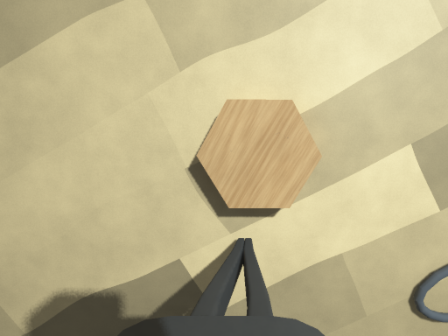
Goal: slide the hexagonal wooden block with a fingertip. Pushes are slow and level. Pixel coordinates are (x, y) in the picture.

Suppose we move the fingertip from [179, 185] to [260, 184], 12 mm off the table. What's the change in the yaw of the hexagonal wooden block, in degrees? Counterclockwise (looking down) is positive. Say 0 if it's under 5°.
27
